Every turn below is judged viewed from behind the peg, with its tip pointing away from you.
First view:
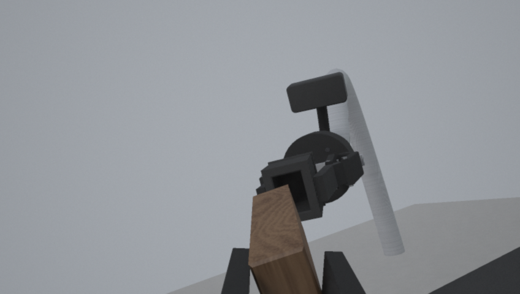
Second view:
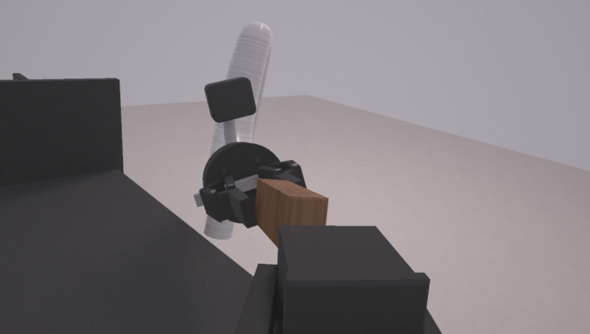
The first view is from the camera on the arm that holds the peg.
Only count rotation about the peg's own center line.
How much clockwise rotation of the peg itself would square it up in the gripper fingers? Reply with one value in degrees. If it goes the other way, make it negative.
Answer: 21.8
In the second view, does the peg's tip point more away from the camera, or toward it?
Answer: Toward
